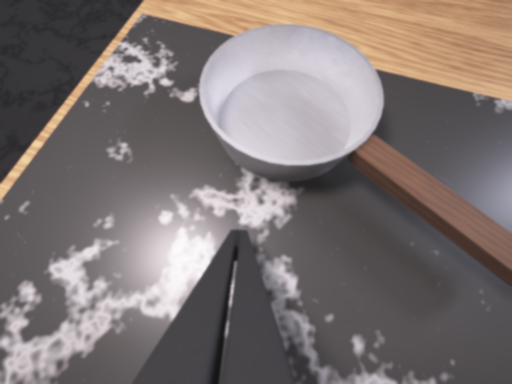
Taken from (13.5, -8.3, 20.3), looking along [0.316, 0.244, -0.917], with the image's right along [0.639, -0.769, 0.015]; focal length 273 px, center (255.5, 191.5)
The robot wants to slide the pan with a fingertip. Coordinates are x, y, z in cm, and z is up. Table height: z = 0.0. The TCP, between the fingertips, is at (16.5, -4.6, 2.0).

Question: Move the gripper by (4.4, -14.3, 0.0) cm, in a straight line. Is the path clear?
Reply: Yes

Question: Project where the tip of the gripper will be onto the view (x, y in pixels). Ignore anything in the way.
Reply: (465, 330)

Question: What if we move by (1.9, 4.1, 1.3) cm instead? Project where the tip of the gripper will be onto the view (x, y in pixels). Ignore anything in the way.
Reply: (211, 173)

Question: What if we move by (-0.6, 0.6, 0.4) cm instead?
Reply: (227, 235)

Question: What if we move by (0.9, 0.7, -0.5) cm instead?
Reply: (240, 222)

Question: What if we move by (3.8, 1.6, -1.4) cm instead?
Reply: (256, 191)
